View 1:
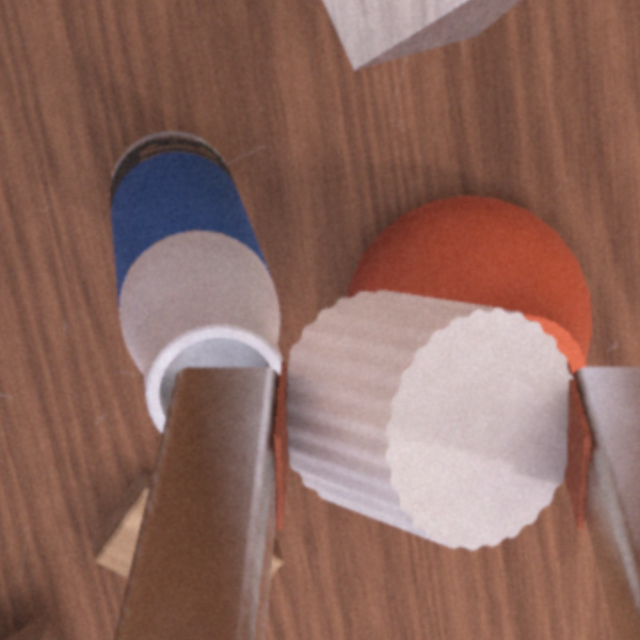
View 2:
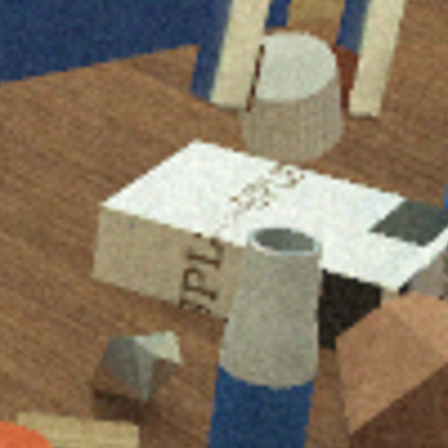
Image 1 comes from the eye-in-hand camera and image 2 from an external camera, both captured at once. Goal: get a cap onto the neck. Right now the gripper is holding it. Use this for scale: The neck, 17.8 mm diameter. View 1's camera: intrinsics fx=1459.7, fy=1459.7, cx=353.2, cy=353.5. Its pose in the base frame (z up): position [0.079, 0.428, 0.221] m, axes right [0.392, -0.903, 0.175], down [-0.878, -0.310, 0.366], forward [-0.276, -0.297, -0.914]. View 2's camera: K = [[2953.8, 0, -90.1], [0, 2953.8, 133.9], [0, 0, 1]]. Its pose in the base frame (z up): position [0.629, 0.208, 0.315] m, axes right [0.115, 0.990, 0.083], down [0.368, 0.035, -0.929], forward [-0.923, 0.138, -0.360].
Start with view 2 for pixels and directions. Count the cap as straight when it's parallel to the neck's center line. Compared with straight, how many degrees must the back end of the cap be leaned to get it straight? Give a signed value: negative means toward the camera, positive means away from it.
+24.3°
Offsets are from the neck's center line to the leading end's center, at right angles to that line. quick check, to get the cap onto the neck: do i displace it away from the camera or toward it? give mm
away from the camera, 18.0 mm
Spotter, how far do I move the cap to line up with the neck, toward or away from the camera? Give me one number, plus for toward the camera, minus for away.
-18.0 mm
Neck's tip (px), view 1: (218, 392)
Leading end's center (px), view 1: (371, 399)
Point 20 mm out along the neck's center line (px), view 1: (234, 462)
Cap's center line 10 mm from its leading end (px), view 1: (429, 414)
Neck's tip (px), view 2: (284, 240)
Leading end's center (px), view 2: (292, 128)
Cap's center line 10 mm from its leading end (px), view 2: (288, 95)
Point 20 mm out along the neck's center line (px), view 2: (296, 160)
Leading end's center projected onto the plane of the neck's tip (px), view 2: (273, 269)
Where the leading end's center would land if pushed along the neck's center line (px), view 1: (319, 289)
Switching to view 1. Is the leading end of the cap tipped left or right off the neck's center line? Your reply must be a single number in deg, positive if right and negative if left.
-25.9
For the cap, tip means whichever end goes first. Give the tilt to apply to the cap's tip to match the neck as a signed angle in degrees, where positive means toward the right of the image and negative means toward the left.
+25.9°
